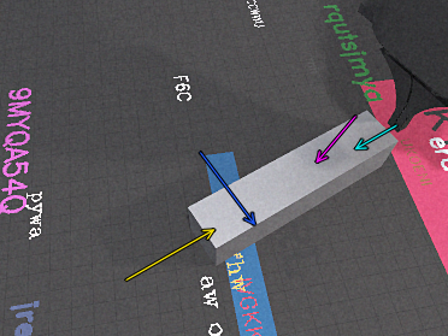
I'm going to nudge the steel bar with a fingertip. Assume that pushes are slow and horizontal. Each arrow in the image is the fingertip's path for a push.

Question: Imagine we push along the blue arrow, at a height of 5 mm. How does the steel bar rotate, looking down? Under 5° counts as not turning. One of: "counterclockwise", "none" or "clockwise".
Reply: counterclockwise
